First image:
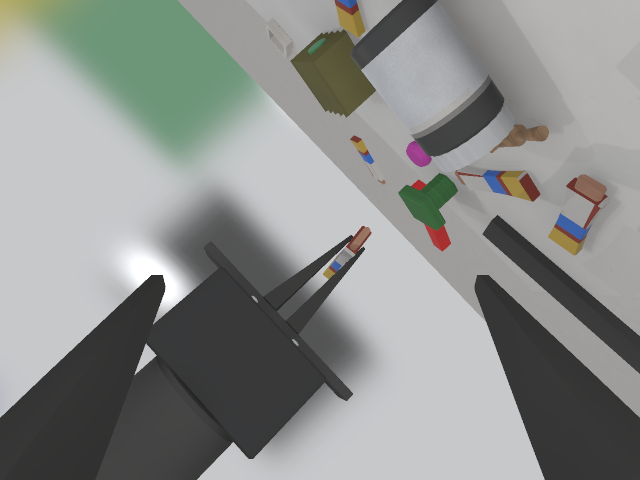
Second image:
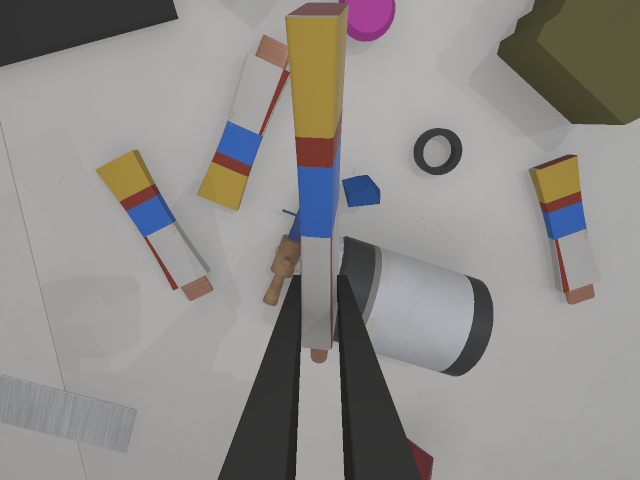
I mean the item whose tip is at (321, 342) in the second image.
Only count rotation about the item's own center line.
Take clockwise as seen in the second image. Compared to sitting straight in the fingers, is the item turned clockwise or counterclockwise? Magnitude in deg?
Clockwise, 8 degrees

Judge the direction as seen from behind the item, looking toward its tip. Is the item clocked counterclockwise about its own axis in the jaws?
No

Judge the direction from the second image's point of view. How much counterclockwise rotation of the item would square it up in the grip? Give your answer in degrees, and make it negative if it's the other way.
+8

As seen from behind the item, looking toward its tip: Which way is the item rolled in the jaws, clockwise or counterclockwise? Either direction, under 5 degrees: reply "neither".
Clockwise
